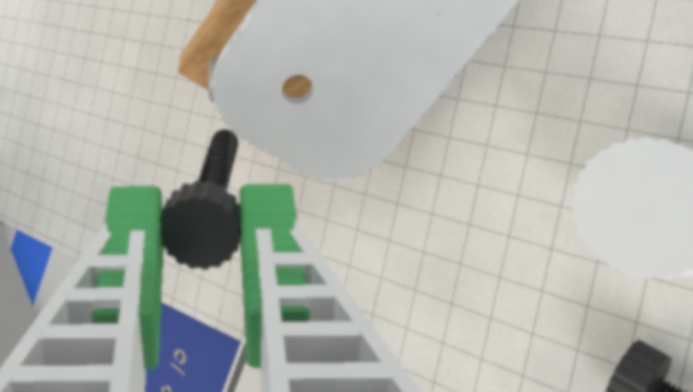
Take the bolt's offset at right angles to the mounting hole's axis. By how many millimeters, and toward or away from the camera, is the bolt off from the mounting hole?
3 mm away from the camera.

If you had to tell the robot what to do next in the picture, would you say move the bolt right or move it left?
I'd say move it right.

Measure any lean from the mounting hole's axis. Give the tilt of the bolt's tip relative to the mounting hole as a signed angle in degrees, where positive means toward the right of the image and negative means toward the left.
+8°

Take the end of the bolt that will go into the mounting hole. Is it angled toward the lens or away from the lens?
Away from the lens

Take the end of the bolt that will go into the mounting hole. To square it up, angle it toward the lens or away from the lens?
Toward the lens
